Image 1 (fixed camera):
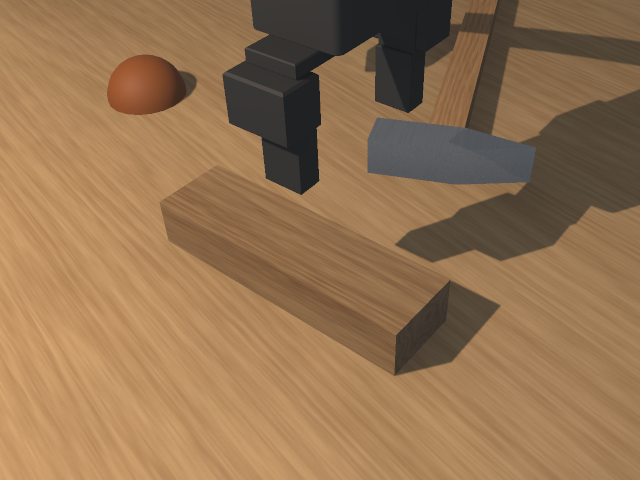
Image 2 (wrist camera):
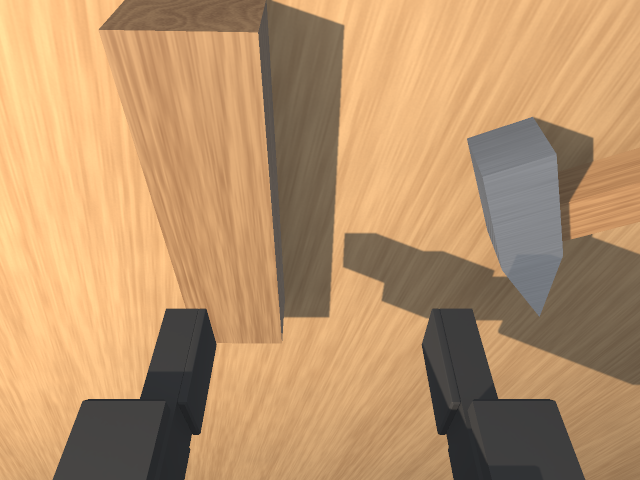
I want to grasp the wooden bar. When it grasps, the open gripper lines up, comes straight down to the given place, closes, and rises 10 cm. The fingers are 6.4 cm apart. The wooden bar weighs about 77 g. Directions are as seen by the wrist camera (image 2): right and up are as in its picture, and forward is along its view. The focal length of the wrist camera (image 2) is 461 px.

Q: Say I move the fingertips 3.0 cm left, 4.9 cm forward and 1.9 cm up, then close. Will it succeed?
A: Yes.

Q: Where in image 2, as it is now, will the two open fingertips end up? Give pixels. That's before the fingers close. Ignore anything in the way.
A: [165, 257] and [323, 257]

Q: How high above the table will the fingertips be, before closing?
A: 1.2 cm
